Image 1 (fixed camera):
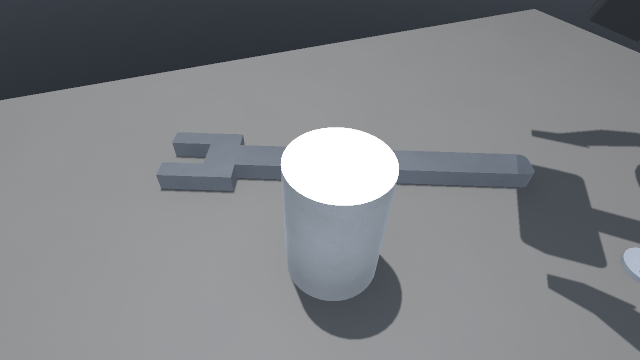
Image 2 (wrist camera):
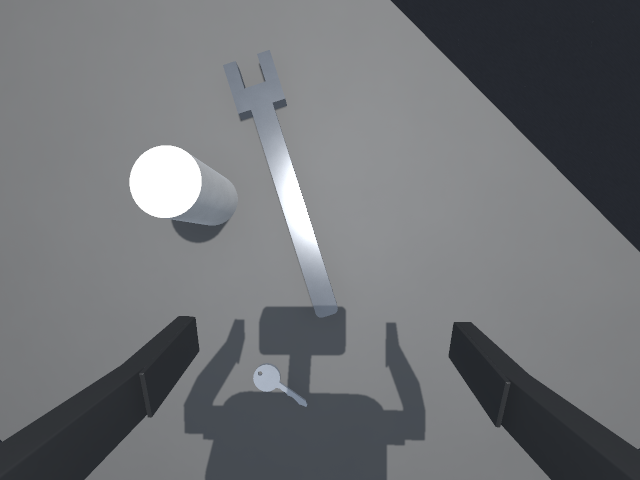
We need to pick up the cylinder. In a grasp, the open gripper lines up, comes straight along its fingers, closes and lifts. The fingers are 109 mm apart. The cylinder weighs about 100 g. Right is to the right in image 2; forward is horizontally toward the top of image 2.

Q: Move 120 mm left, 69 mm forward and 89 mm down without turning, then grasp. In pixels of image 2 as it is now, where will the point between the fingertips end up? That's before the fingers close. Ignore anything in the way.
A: [172, 206]

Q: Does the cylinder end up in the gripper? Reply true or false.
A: true
